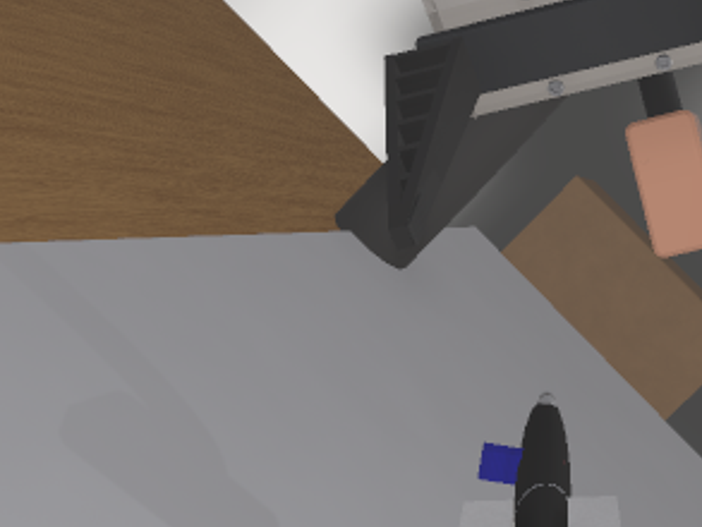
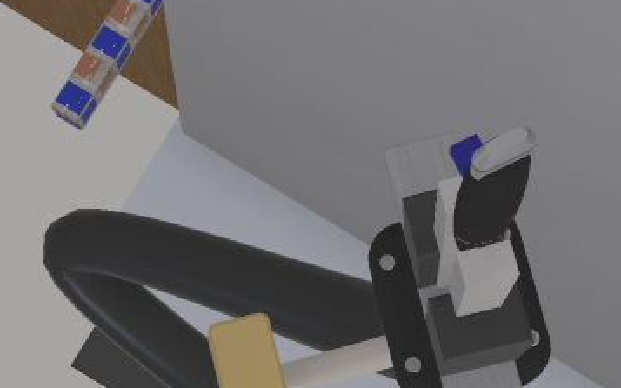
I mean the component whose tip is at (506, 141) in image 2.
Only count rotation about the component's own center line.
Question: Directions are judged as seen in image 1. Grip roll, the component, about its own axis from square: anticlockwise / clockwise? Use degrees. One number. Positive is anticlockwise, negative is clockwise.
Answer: -12

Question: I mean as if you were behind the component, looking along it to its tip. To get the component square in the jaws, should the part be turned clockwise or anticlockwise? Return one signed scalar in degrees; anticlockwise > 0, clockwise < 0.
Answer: 12

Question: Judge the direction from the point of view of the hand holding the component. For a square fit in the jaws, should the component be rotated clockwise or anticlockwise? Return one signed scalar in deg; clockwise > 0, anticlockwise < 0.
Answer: -12

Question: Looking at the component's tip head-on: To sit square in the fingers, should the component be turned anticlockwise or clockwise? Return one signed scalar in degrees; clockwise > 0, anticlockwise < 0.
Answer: 12
